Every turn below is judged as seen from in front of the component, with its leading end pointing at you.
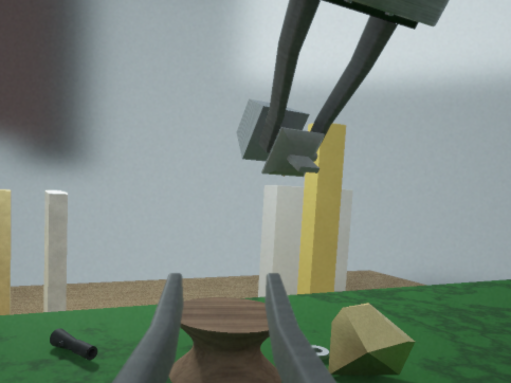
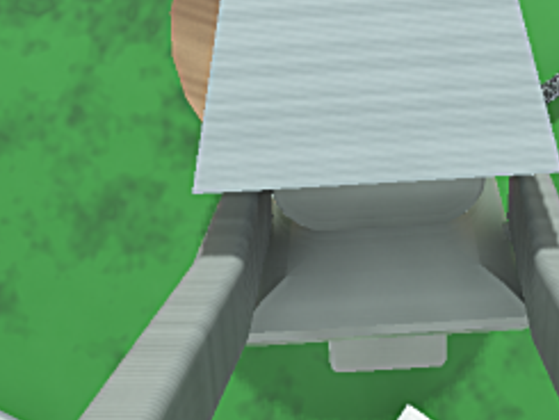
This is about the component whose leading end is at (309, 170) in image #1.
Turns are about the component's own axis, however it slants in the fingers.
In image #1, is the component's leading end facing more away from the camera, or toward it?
toward

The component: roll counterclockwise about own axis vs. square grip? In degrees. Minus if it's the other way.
-2
